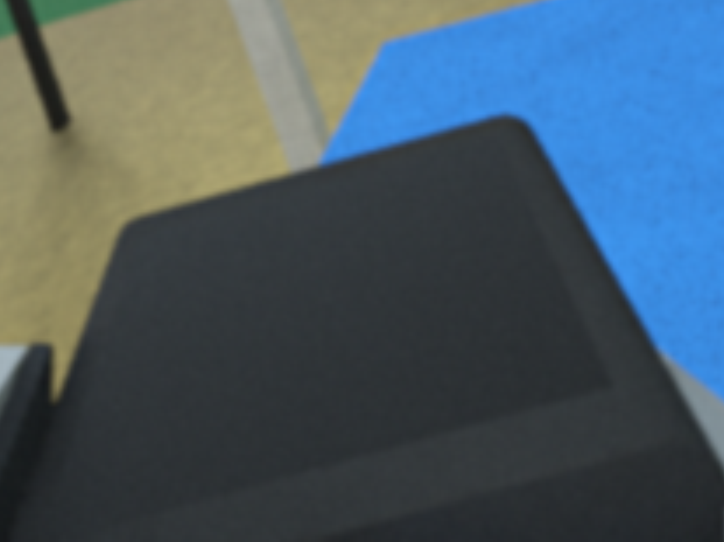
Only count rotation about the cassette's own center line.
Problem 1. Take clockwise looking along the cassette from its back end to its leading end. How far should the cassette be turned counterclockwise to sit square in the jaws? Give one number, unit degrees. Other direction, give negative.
-15
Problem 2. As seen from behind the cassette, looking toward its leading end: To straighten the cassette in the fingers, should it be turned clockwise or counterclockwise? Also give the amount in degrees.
15° clockwise
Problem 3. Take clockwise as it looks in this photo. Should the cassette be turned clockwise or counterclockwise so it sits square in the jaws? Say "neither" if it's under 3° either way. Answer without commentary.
Clockwise
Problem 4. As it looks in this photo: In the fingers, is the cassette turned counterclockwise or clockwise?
Counterclockwise
